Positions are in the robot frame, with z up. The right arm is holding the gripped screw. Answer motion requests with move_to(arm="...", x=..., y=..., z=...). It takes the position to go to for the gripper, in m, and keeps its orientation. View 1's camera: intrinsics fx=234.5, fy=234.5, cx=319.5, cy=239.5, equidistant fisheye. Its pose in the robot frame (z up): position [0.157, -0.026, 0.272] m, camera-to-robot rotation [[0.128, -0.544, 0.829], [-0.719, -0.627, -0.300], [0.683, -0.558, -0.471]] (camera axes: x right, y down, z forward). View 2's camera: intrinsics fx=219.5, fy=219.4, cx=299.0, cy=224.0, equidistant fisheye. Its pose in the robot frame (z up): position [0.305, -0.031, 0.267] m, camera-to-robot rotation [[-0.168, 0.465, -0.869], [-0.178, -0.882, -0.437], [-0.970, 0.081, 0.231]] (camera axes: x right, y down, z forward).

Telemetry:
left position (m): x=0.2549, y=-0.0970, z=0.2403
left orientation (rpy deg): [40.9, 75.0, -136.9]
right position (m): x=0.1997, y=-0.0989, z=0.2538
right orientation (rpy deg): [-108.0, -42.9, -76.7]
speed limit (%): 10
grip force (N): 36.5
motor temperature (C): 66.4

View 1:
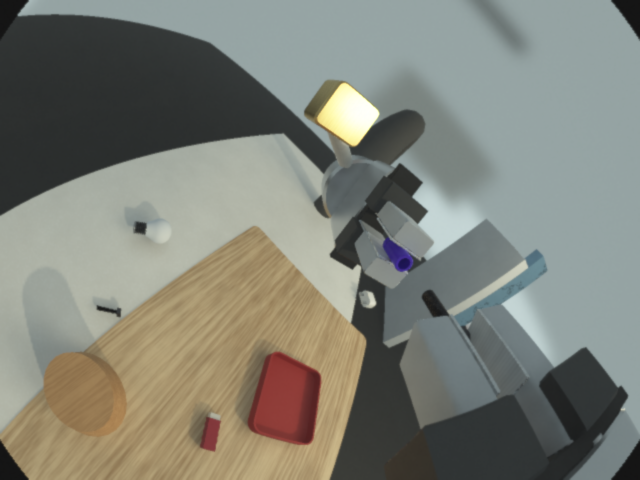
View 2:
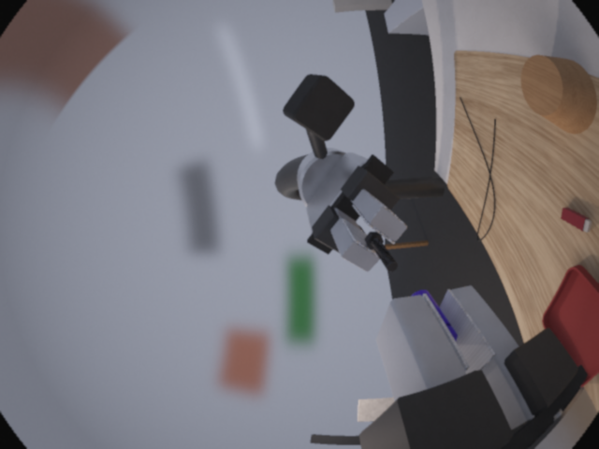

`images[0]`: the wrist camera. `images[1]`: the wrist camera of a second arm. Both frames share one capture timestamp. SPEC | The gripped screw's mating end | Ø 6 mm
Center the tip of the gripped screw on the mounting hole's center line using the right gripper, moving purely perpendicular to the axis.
move_to(arm="right", x=0.1995, y=-0.0968, z=0.2531)
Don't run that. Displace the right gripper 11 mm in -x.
move_to(arm="right", x=0.1887, y=-0.0989, z=0.2538)
